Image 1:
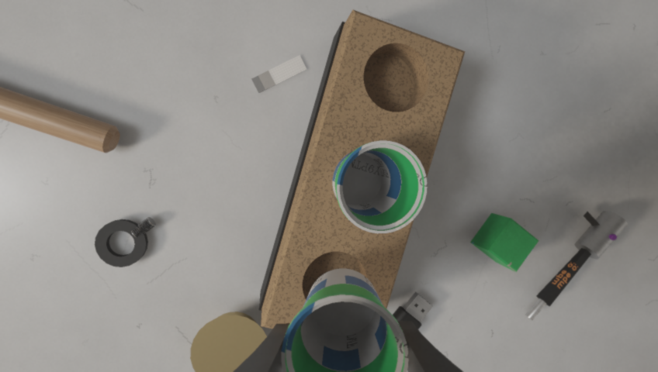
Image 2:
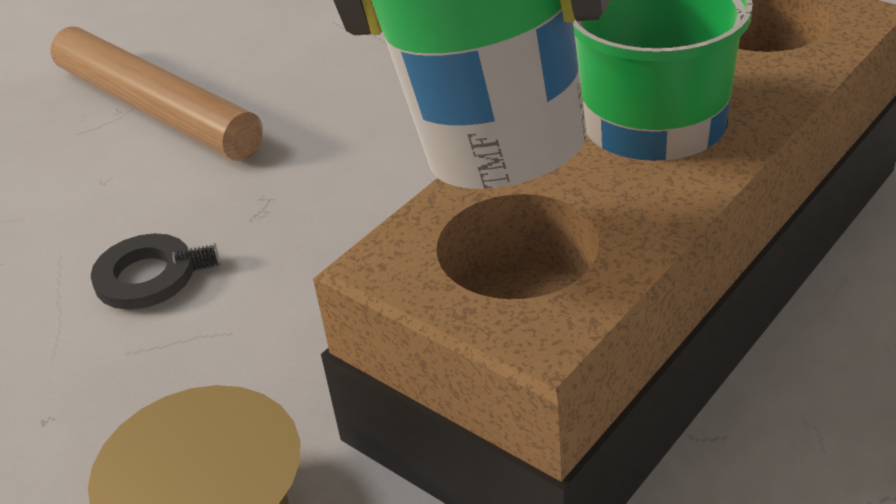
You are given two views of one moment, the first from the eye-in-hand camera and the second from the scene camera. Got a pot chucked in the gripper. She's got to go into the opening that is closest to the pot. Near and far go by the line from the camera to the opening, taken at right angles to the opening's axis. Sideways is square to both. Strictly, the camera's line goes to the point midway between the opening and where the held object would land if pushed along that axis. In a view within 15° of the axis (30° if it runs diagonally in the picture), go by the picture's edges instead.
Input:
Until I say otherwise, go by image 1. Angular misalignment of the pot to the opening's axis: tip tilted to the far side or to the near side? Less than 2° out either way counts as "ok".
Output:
far side
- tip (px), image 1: [342, 303]
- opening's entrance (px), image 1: [335, 283]
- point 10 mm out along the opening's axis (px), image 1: [339, 292]
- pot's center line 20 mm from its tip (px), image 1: [343, 323]
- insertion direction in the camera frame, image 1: [-0.15, -0.09, 0.98]
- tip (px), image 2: [507, 145]
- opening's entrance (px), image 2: [517, 243]
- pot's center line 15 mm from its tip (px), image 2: [488, 64]
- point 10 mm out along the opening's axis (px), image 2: [514, 199]
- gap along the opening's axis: 21.4 mm
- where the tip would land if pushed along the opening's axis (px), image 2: [513, 243]
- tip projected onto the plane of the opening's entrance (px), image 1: [333, 283]
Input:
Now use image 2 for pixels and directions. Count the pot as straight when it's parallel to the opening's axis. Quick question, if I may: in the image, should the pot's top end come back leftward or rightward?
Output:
It should come back 8° rightward.
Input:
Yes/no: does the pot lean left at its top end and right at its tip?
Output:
yes
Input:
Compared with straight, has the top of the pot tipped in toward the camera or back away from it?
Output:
It has tipped 7 degrees back away from the camera.
